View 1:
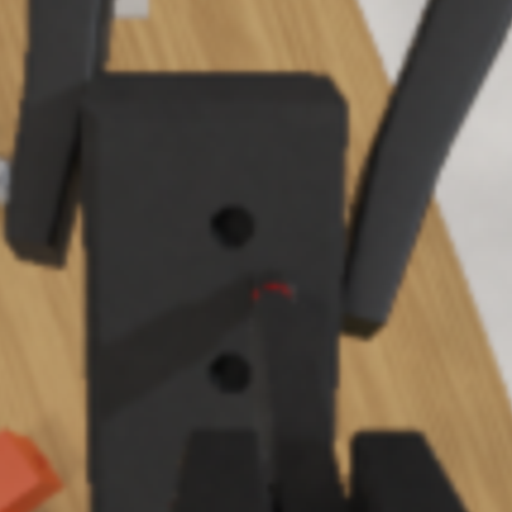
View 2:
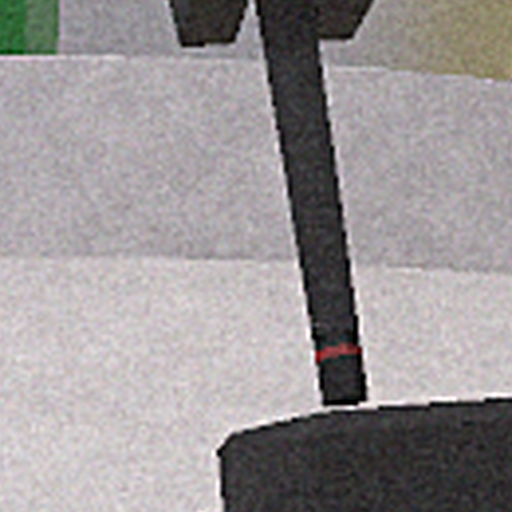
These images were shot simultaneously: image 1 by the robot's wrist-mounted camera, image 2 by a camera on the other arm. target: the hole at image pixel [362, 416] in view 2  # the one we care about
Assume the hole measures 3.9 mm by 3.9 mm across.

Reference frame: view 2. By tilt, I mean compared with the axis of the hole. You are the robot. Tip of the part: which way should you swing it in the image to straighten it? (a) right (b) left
b
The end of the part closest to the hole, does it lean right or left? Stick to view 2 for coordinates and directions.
It leans right.
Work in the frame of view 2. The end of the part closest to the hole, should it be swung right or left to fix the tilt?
It should be swung left.
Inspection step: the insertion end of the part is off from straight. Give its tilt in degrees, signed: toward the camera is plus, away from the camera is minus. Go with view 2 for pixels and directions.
10°
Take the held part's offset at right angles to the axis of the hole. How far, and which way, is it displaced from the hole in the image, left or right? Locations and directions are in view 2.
1.3 mm left
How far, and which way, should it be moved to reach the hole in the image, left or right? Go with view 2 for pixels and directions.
1.3 mm right
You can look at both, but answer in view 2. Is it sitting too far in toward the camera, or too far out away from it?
Too far in toward the camera
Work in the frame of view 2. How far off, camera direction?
9.2 mm too close to the camera.
